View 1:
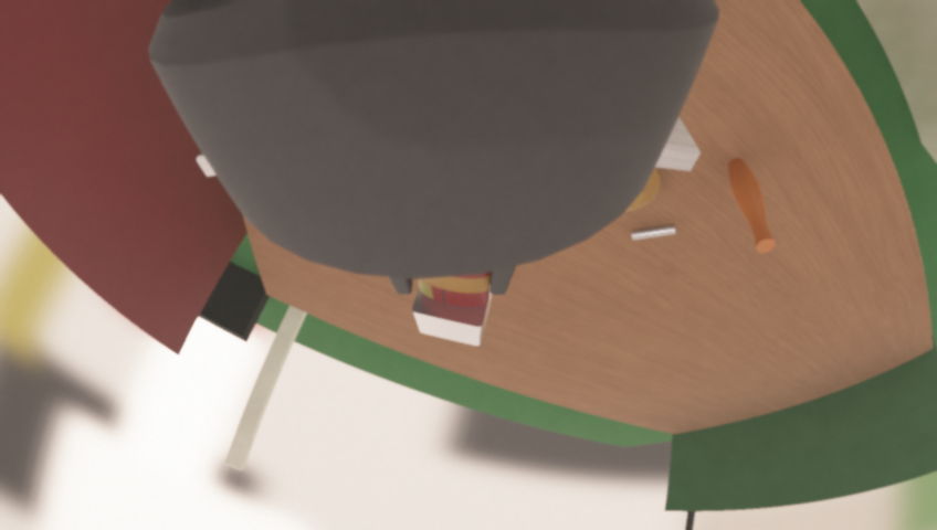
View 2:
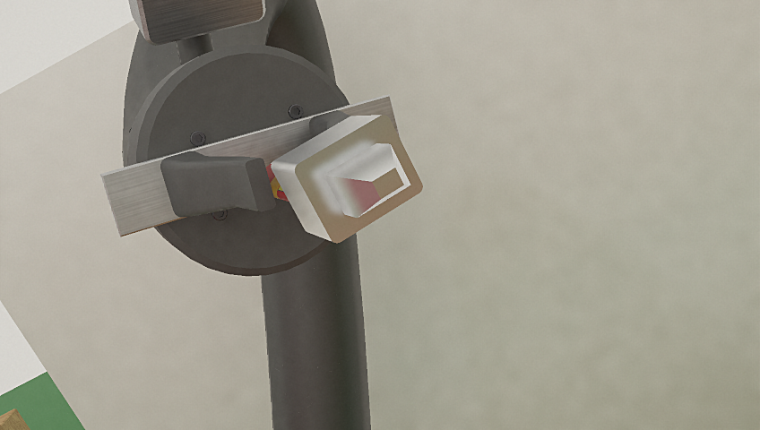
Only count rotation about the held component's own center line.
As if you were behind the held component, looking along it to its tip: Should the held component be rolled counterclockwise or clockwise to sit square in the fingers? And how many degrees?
14 degrees counterclockwise

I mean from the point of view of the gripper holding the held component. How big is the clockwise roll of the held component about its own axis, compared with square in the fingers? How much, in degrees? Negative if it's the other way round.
14
